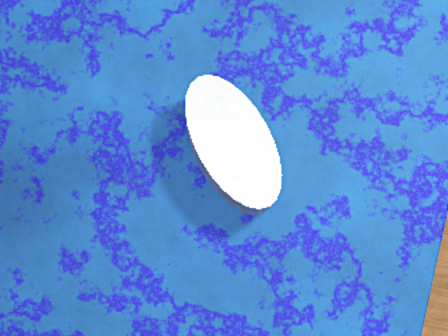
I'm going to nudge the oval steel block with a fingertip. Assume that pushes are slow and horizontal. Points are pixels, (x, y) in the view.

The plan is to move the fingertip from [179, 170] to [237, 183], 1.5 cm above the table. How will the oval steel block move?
It slides, and turns counterclockwise by about 30° (seen from above).

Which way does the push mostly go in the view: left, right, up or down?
right
